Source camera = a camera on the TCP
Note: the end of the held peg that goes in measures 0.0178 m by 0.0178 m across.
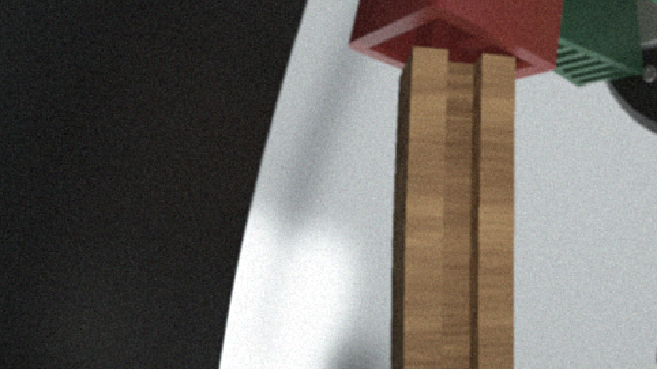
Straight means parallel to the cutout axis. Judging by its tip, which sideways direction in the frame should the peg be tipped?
Right
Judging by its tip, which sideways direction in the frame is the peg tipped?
Left
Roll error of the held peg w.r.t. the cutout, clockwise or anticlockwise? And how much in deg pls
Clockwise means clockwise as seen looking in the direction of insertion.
anticlockwise, 26°
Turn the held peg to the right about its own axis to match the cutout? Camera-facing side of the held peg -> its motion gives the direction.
yes
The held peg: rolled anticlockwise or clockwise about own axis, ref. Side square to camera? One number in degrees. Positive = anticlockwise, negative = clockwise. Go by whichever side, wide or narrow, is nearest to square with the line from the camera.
-12
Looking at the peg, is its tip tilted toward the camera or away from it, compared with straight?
toward
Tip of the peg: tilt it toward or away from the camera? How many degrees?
Away, 2°
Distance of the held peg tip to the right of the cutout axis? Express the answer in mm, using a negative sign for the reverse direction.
1.2
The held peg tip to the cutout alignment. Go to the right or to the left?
left
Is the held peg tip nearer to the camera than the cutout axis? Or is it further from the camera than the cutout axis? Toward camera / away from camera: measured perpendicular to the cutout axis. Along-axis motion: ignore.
further
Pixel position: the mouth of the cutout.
[449, 56]
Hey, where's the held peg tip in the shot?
[453, 67]
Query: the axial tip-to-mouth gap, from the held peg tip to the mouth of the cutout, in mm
1.5 mm
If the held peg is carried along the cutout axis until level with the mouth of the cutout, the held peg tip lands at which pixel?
[455, 60]
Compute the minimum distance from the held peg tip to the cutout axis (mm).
1.9 mm
